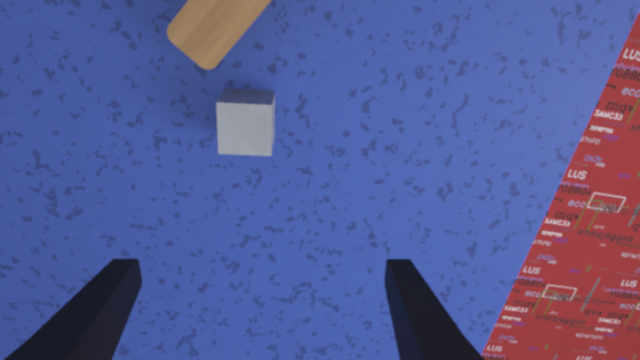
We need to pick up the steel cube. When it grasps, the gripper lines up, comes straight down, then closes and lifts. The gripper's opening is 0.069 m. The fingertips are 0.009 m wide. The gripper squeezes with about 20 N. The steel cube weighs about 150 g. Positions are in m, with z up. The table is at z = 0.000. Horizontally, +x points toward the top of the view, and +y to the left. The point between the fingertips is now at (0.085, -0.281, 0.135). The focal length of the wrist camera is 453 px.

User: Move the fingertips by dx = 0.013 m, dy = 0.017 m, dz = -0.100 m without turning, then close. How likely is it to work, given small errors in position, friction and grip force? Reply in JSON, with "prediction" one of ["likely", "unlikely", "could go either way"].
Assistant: {"prediction": "unlikely"}

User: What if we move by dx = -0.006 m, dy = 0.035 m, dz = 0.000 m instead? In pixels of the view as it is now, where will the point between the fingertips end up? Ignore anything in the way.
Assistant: (141, 289)

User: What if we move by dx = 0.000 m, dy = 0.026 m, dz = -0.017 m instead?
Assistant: (187, 237)
